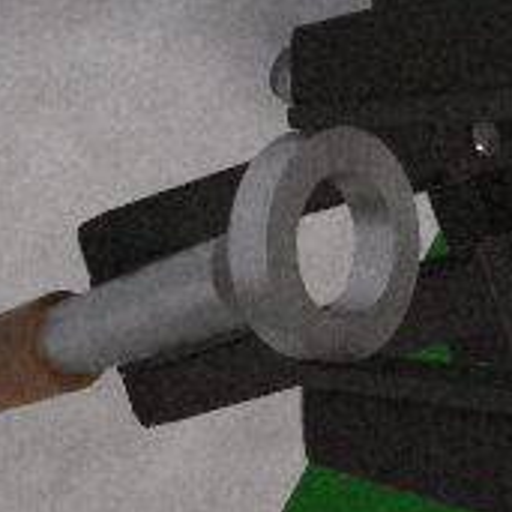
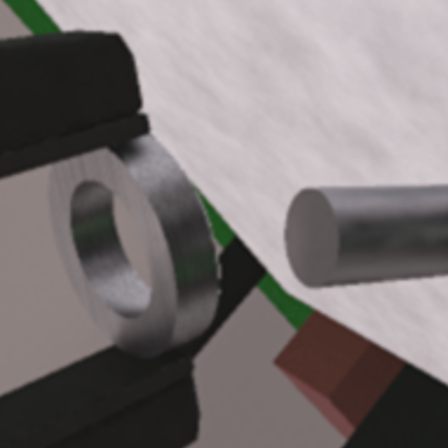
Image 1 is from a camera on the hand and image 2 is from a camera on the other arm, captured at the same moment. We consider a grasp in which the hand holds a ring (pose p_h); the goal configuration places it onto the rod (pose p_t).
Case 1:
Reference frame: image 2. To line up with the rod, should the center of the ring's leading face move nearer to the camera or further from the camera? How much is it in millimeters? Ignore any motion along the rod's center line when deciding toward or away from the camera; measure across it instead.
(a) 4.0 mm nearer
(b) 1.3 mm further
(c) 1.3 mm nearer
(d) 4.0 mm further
a

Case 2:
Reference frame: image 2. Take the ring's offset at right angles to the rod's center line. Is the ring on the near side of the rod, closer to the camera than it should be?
No

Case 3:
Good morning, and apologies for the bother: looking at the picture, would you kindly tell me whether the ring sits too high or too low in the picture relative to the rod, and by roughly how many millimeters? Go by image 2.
Too high, by 1.2 mm

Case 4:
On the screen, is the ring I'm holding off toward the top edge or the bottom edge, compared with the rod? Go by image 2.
top

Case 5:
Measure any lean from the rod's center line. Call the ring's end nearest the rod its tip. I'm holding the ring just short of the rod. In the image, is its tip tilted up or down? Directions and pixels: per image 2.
Up

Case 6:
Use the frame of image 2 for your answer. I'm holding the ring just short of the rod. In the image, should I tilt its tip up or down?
Down

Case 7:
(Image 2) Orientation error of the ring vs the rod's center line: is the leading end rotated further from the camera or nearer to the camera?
further

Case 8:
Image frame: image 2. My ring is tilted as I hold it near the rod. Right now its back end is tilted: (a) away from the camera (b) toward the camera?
b

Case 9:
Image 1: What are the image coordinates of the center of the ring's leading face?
[307, 243]

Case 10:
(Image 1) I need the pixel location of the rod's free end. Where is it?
[251, 275]

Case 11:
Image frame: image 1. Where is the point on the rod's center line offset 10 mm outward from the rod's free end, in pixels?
[312, 253]

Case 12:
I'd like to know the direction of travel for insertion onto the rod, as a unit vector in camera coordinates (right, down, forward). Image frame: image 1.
[-0.48, 0.26, 0.84]

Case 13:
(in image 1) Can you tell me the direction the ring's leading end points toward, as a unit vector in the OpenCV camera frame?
[-0.64, 0.02, 0.77]

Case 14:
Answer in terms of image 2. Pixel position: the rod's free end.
[310, 237]

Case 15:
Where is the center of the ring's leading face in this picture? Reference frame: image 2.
[152, 233]

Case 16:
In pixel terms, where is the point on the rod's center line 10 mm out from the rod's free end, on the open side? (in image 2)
[218, 243]

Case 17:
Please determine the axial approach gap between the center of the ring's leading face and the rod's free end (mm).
14.7 mm

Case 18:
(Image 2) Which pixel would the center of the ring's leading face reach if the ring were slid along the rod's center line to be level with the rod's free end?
[288, 226]

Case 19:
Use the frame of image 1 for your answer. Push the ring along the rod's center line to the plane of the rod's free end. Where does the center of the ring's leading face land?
[217, 276]
